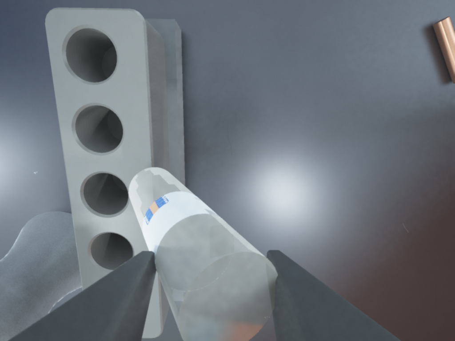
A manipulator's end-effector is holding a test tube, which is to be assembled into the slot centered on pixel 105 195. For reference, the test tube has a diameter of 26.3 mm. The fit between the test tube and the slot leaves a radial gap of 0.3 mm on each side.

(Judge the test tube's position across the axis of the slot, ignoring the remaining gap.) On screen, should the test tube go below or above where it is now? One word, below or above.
below
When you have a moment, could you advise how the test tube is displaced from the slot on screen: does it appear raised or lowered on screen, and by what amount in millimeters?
Raised, 6 mm
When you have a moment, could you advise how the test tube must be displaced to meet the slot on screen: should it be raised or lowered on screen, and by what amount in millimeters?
Lowered, 6 mm
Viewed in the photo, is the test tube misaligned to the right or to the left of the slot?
Right
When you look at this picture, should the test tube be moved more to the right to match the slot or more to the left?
left
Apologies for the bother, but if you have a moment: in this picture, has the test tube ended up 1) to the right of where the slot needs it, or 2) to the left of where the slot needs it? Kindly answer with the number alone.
1
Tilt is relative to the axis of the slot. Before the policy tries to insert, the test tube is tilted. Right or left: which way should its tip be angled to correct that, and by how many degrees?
Right, 25.1 degrees
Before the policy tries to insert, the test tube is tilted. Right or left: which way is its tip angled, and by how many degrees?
Left, 25.1 degrees
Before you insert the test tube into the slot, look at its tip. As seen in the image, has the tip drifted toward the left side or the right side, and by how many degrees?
The left side, 25.1 degrees
